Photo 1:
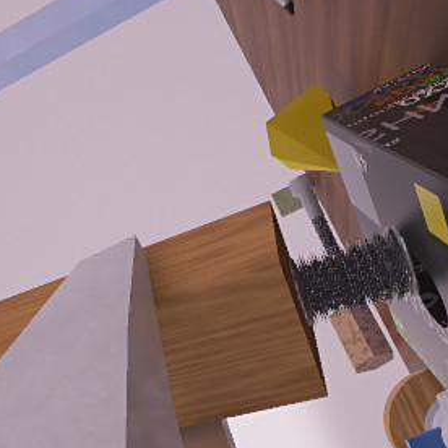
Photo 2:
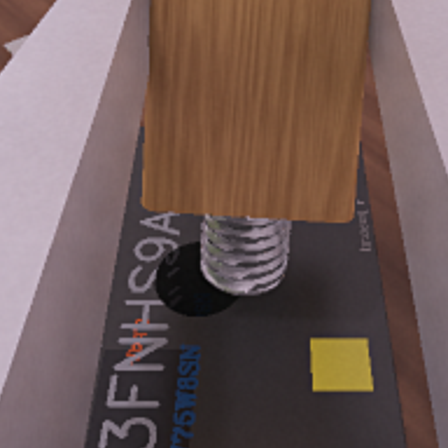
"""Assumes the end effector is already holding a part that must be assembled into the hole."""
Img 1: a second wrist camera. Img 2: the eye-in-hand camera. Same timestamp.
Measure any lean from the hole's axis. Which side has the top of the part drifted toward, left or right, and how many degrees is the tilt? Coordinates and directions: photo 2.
Right, 4°
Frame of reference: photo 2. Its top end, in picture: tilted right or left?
right
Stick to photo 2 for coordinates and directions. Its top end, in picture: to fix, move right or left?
left
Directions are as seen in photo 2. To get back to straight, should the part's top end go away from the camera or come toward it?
Toward
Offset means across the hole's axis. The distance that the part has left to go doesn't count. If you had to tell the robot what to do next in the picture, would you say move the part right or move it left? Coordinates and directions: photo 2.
I'd say move it left.
